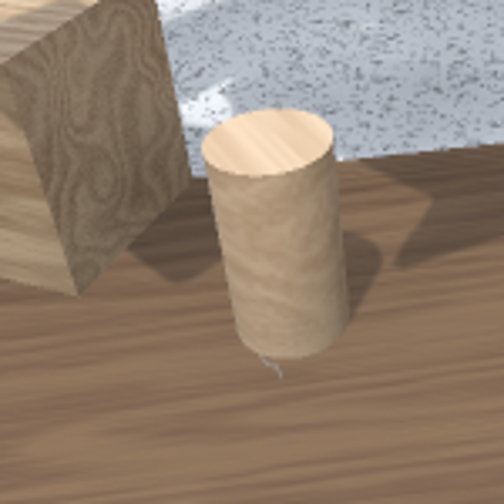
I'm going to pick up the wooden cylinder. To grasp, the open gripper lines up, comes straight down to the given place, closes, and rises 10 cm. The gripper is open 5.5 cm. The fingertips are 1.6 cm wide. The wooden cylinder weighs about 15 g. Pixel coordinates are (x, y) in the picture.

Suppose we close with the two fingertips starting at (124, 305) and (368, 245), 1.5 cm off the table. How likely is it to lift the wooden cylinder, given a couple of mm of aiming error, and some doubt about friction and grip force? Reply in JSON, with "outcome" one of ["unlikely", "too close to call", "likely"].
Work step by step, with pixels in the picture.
Way in: clear.
The fingers overlap it by 3.2 cm from their tips.
Width at the pads: 2.5 cm
Once gripped, the pads press on it head-on.
Weight: about 15 g
Center of mass: (281, 236), 0.0 cm horizontally from the middle of where it's gripped
The pads can hold that.
Answer: {"outcome": "likely"}
